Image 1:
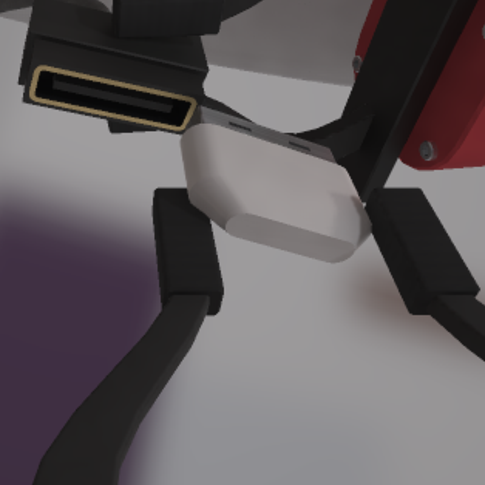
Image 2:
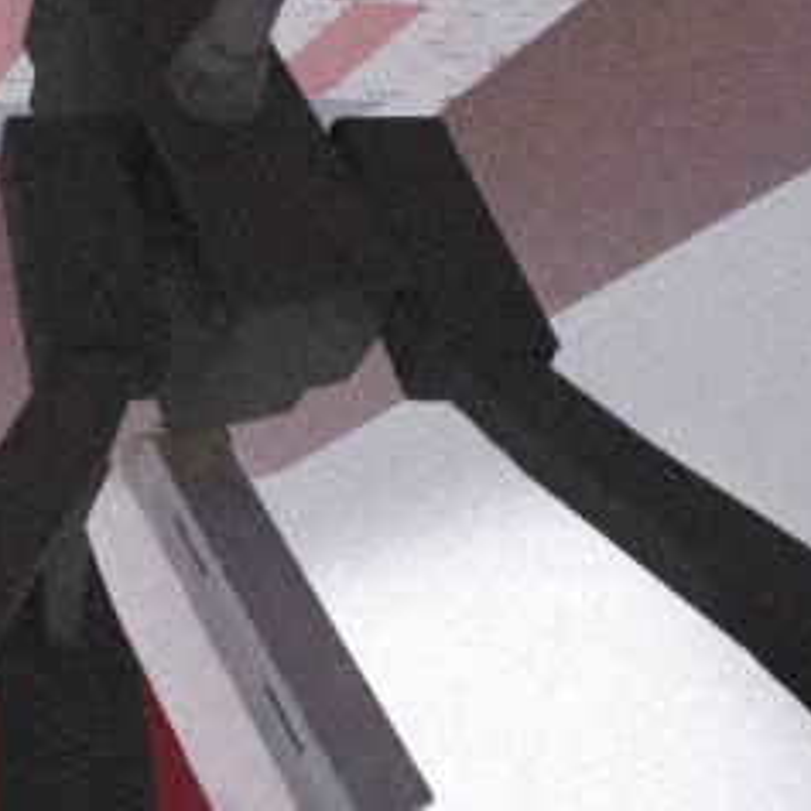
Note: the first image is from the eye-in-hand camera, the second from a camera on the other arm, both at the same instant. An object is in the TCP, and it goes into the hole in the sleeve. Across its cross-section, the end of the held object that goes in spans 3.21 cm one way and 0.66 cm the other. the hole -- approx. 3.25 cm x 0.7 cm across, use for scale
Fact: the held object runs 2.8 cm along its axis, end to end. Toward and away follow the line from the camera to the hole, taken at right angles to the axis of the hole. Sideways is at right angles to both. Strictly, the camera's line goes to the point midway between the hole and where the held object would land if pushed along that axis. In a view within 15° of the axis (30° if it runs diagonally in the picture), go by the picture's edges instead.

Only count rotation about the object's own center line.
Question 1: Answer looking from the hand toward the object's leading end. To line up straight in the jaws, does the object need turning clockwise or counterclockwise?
Counterclockwise
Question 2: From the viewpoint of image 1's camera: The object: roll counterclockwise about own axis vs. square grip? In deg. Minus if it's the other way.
-21.4
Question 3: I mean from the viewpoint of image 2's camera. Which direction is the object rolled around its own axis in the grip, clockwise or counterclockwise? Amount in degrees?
Counterclockwise, 21.4°
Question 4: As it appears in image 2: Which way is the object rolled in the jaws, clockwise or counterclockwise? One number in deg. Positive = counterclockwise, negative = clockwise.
21.4
